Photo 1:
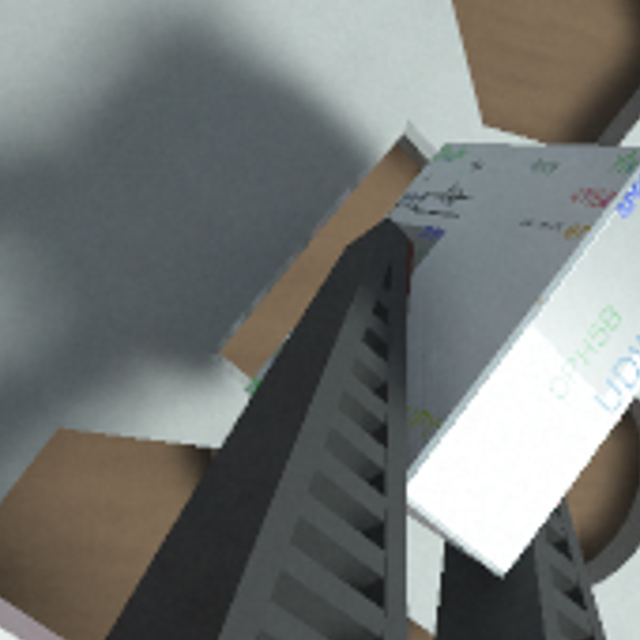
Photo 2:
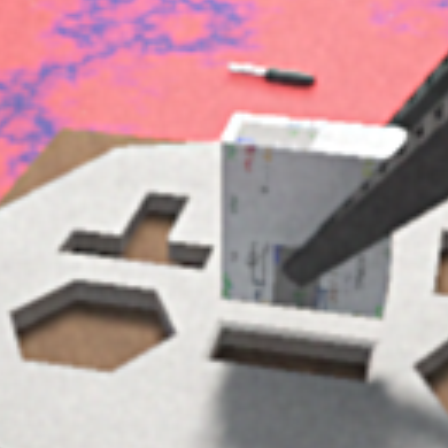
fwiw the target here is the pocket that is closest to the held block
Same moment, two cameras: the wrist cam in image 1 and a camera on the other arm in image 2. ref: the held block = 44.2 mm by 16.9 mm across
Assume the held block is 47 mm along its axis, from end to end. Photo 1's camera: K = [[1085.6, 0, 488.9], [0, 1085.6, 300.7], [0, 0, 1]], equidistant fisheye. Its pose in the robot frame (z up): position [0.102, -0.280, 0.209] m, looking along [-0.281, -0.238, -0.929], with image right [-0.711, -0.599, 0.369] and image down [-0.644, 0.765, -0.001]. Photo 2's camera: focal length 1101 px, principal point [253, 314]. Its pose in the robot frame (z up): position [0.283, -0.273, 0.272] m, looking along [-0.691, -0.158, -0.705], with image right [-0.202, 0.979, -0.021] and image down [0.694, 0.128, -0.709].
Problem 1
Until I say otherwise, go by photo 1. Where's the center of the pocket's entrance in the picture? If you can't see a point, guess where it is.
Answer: [356, 278]
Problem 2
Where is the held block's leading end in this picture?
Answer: [385, 301]
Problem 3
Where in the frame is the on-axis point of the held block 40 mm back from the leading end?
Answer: [544, 351]
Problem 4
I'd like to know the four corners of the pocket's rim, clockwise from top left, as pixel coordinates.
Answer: [407, 133], [478, 209], [305, 424], [222, 354]
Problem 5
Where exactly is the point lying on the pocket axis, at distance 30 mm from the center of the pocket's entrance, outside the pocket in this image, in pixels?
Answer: [446, 303]
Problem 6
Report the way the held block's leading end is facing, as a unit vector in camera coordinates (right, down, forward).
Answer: [-0.51, -0.13, 0.85]
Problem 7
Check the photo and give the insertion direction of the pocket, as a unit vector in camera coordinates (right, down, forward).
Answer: [-0.51, -0.13, 0.85]
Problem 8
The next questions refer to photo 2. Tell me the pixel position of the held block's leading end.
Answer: [305, 294]
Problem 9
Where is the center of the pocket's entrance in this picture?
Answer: [291, 349]
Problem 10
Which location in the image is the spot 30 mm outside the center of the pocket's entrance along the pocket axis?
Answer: [295, 258]
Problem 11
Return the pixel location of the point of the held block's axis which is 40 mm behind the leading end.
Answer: [313, 160]
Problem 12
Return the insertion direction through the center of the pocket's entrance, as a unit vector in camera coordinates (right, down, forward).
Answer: [-0.02, 0.84, 0.55]
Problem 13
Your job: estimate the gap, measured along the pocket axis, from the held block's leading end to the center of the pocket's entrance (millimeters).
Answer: 20.9 mm
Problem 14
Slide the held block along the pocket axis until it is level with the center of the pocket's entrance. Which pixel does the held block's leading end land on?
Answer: [302, 357]
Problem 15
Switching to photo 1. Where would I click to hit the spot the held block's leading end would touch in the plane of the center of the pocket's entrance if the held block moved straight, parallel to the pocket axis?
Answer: [328, 283]
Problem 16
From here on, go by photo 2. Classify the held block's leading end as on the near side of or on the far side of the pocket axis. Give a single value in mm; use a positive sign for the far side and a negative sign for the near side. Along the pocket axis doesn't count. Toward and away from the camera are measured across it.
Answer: -3.5
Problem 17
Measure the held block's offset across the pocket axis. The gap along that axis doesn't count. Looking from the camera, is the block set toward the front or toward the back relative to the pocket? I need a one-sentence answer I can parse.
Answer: It is set toward the front.
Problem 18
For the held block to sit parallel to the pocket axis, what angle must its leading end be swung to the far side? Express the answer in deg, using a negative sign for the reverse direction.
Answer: 0
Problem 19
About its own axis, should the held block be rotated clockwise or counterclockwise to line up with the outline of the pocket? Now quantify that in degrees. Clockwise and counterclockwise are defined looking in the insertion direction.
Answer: 0°
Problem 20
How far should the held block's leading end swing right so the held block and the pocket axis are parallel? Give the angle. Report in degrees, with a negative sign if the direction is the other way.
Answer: 0
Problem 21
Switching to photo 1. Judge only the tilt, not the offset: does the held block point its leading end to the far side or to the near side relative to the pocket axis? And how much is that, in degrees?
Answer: 0°
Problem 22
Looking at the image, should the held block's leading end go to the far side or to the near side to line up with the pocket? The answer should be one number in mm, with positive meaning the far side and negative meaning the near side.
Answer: 4.2
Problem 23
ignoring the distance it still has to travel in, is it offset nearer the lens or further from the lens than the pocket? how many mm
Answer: nearer the lens, 4.2 mm
